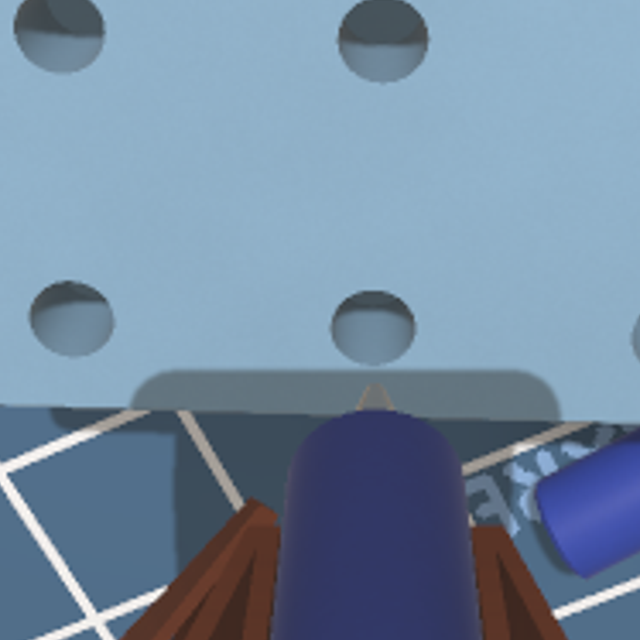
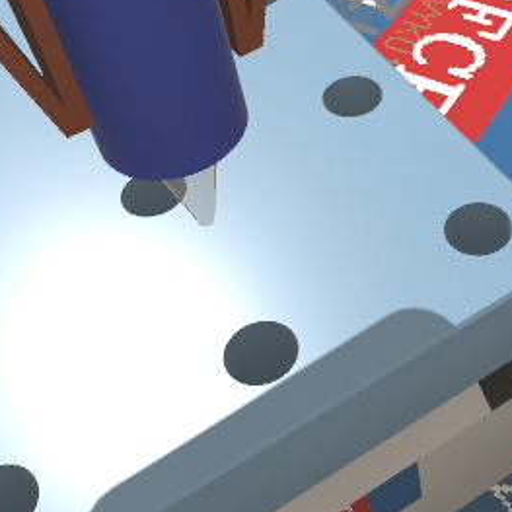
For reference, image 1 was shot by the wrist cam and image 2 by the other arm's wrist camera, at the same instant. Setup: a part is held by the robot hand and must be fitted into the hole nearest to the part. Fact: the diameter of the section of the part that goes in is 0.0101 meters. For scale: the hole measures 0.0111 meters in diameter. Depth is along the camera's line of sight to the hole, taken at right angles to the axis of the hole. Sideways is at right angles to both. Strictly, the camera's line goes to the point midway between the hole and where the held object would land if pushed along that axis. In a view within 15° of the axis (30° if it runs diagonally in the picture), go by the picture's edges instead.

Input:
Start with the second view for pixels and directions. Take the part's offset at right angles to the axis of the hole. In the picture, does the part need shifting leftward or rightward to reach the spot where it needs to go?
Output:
It needs shifting rightward.

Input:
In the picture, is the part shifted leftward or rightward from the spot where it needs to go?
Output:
It's shifted leftward.

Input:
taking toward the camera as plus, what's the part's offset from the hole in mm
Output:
-5.8 mm

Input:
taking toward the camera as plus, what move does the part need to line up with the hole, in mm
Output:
+5.8 mm
